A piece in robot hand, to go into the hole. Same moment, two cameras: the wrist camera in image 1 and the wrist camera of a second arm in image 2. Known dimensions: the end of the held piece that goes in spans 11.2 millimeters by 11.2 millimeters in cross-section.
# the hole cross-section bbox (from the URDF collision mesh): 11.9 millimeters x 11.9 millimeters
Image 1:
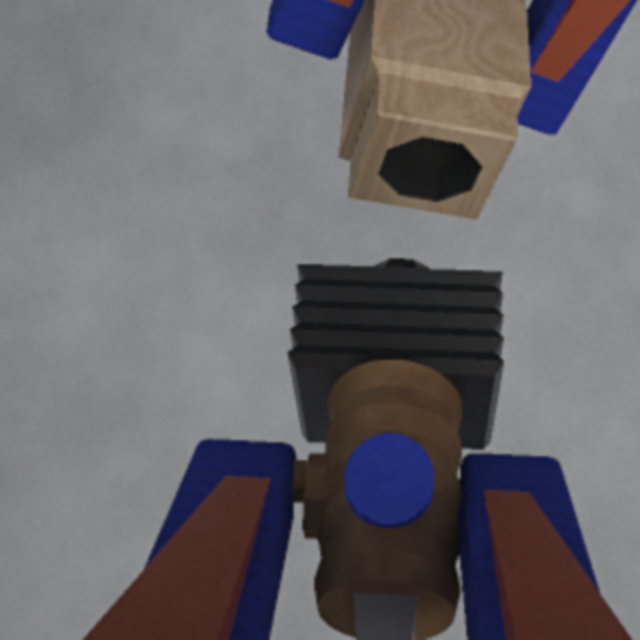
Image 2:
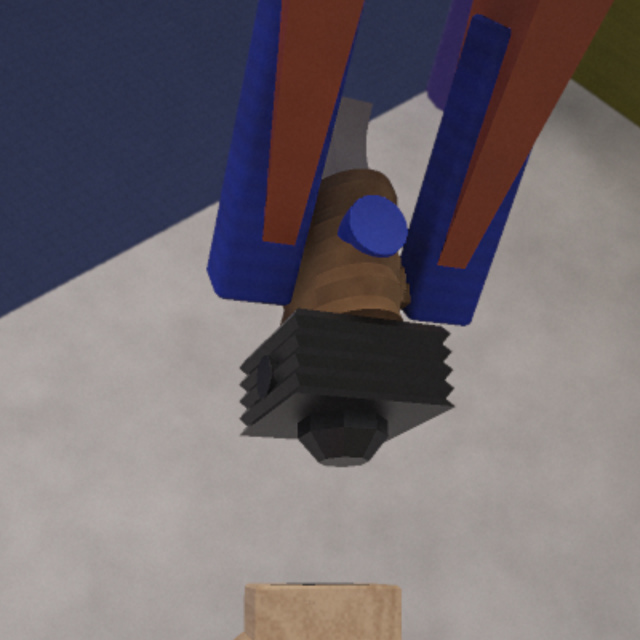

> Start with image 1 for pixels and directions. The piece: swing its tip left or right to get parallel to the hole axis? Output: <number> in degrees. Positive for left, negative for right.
0

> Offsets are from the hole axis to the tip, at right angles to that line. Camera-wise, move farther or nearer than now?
Farther

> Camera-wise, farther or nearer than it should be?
Nearer

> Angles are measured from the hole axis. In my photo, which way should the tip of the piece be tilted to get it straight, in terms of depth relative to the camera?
Away from the camera

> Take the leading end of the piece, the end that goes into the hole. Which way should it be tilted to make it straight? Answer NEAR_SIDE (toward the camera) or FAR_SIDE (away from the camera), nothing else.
FAR_SIDE

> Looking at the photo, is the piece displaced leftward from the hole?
Yes
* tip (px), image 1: (401, 271)
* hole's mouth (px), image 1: (430, 170)
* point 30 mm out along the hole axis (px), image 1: (425, 388)
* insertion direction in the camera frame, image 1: [0.03, -0.71, 0.70]
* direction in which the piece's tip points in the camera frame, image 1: [0.04, -0.78, 0.63]
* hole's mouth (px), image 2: (318, 584)
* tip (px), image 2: (343, 462)
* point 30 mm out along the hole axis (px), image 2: (319, 358)
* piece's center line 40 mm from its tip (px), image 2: (335, 190)
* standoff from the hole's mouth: 16 mm
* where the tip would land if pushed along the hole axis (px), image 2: (343, 584)
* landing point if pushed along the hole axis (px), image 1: (405, 164)
